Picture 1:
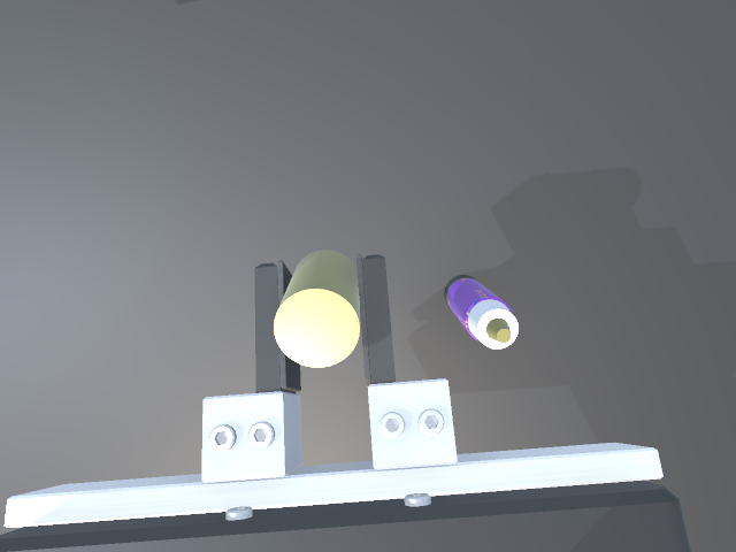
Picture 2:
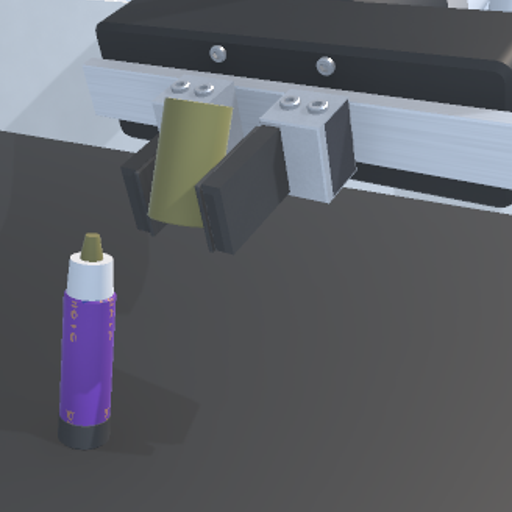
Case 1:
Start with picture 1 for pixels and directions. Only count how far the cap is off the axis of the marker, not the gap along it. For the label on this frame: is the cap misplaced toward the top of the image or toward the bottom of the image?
Top
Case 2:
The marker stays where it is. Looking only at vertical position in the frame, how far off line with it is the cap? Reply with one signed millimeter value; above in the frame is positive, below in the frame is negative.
+20 mm
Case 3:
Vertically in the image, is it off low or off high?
High
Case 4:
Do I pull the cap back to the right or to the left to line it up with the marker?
right
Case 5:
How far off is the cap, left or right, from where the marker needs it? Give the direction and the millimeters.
52 mm left
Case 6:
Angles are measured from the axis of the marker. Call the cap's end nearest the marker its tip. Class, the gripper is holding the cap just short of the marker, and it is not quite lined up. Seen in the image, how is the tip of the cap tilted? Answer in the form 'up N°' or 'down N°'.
up 9°
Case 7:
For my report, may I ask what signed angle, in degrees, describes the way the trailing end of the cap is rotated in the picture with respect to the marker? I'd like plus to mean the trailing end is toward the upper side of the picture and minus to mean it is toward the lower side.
-9°
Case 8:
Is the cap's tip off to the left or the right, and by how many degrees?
The left, 2°
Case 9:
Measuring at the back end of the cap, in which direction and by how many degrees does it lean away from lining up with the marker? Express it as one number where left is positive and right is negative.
-2°
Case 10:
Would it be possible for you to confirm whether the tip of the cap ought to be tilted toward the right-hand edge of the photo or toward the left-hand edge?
It ought to be tilted toward the right-hand edge.
